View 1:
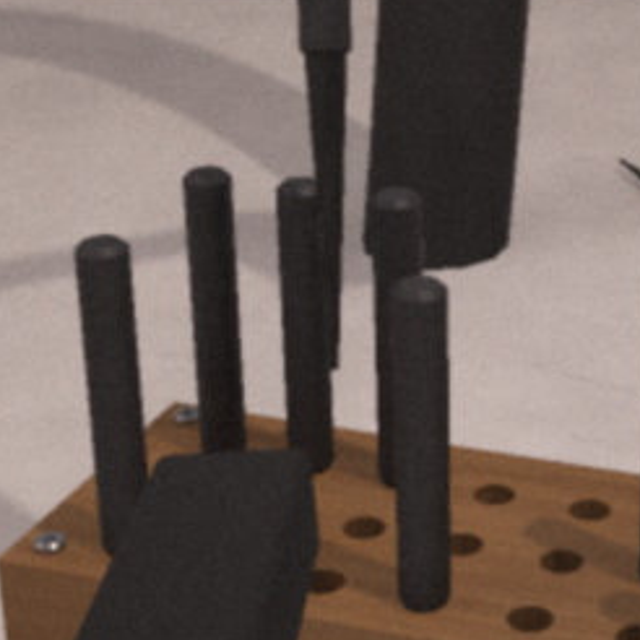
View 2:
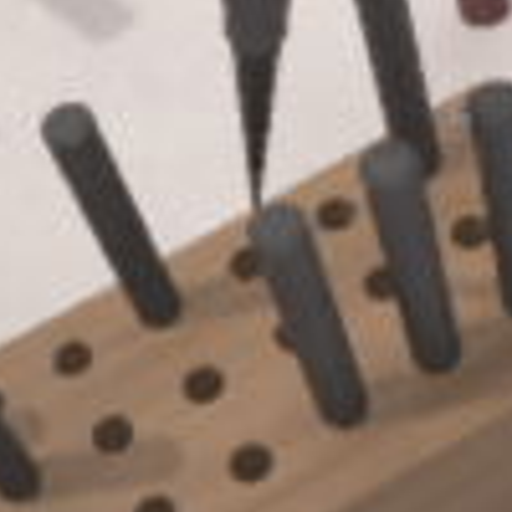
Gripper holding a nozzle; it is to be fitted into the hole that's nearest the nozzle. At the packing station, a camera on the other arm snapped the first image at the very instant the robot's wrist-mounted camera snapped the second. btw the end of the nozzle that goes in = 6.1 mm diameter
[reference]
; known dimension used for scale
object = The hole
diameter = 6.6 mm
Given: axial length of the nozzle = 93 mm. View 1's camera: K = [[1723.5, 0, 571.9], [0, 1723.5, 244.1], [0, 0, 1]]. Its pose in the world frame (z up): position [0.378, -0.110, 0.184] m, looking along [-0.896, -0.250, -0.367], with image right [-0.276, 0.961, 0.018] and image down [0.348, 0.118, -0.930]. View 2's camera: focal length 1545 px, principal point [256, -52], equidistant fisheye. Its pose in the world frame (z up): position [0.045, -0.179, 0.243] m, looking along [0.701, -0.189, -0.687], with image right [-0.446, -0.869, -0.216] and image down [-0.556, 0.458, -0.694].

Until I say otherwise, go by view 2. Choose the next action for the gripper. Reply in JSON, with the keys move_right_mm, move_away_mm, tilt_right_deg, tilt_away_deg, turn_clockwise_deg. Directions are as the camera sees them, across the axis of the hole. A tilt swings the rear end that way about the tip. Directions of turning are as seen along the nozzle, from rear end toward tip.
{"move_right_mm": -1.5, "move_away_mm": -4.1, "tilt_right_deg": -9, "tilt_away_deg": 14, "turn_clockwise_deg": 0}
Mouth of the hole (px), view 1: [364, 527]
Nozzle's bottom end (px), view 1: [335, 369]
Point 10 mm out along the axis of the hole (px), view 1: [362, 469]
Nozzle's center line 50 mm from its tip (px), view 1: [324, 18]
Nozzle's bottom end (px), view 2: [256, 204]
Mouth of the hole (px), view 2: [295, 333]
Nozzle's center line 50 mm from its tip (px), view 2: [256, 5]
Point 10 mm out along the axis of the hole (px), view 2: [281, 299]
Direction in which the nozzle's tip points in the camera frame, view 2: [0.00, 0.57, 0.82]
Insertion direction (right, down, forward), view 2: [0.22, 0.69, 0.69]
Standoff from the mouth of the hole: 28 mm
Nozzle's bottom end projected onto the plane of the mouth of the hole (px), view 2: [296, 308]
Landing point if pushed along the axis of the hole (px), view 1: [341, 538]

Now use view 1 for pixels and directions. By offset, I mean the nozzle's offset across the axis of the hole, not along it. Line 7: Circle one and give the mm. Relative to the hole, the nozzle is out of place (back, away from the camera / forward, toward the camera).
Forward, toward the camera, 3 mm

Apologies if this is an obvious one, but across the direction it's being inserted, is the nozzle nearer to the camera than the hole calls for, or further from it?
nearer
